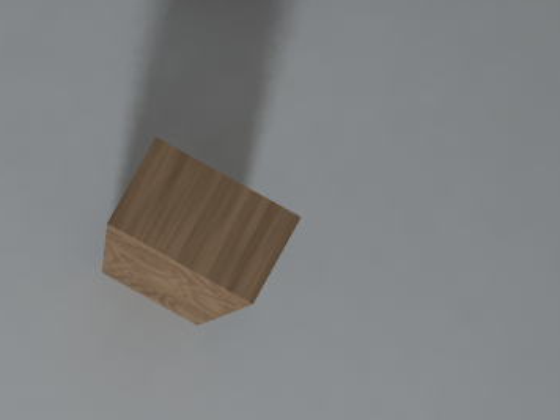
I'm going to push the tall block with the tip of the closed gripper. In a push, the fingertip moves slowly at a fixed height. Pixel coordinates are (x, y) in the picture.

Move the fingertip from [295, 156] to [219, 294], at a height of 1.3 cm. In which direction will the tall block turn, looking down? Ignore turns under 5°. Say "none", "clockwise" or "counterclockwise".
clockwise

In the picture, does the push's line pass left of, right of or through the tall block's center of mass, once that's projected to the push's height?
Right of it

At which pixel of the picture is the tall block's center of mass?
[180, 250]

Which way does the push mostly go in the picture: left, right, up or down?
down
